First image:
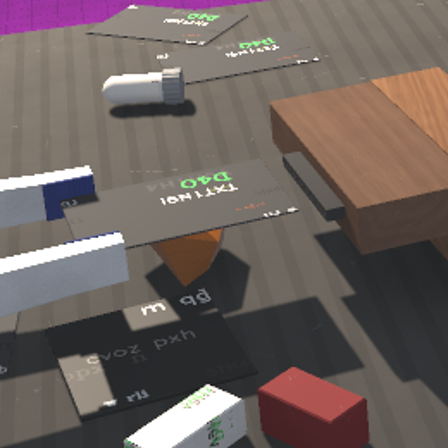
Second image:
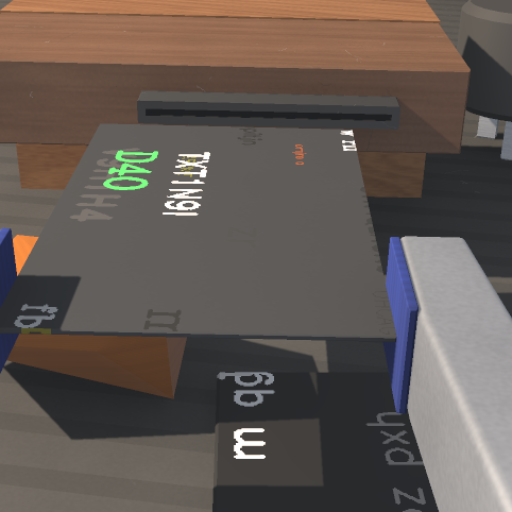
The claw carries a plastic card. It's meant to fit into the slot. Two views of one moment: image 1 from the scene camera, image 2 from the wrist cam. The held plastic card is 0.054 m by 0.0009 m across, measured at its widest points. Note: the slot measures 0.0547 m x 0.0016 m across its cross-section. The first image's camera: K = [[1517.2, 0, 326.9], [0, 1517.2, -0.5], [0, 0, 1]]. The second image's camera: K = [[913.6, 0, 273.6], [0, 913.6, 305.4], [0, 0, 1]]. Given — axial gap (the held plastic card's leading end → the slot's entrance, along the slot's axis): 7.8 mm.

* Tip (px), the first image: [279, 183]
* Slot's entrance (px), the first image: [303, 187]
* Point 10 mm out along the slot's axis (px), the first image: [280, 192]
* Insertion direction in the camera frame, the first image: [0.94, -0.17, 0.28]
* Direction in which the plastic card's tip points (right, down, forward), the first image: [0.94, -0.17, 0.28]
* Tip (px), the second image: [226, 128]
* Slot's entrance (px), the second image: [268, 115]
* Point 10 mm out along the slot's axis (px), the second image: [268, 129]
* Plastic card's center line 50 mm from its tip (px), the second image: [211, 223]
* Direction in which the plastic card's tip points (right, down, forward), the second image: [0.00, -0.49, 0.87]
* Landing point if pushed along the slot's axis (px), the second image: [228, 117]
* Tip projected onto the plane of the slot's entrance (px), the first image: [297, 179]
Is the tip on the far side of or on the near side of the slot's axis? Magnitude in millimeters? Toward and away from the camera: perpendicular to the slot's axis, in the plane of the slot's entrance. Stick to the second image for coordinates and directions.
Far side, 1.4 mm
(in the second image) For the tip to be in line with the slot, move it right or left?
Right
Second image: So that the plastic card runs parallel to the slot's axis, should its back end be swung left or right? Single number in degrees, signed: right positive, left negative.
0
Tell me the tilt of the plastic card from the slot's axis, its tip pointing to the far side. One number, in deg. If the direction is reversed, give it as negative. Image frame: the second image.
0
